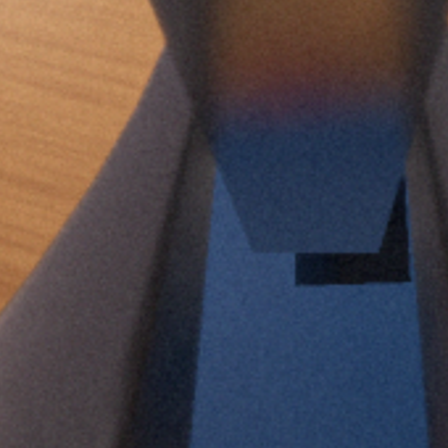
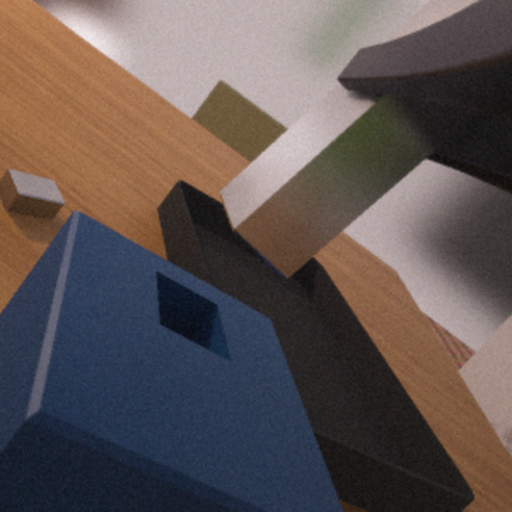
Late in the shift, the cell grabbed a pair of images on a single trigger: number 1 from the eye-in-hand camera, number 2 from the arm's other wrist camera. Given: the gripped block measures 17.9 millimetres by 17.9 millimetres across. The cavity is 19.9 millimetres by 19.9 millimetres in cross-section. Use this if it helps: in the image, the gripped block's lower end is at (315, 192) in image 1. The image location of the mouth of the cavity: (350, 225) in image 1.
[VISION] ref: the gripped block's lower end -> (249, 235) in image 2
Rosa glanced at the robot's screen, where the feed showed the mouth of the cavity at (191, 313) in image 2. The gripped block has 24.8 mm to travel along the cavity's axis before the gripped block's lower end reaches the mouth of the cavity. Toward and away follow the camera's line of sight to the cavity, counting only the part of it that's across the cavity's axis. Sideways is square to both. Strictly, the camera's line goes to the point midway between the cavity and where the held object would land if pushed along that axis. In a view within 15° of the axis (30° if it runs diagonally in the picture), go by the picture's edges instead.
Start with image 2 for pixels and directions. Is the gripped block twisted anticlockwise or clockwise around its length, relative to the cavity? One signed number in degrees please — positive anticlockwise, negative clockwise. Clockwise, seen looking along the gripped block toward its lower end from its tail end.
0
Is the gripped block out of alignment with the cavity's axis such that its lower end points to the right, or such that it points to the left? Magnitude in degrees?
9° left
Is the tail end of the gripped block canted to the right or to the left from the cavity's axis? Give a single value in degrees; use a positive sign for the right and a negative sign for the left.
+9
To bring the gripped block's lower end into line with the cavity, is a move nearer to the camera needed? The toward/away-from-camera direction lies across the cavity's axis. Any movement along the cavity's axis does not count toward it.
no
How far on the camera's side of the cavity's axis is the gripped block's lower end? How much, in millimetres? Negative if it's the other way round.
+1.1
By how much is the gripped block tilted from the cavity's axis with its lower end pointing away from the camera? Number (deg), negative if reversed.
-5
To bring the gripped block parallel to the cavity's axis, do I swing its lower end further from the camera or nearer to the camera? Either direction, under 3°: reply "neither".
further
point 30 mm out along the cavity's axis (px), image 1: (317, 178)
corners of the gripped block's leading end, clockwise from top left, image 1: (262, 139), (368, 139), (372, 247), (259, 248)
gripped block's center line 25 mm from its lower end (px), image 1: (313, 135)
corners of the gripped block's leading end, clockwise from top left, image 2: (220, 197), (263, 237), (281, 276), (233, 231)
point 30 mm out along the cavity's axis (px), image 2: (266, 219)
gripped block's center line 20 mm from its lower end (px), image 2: (314, 177)
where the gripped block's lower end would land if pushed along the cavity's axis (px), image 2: (187, 312)
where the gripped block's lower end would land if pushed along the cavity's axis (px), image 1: (343, 228)
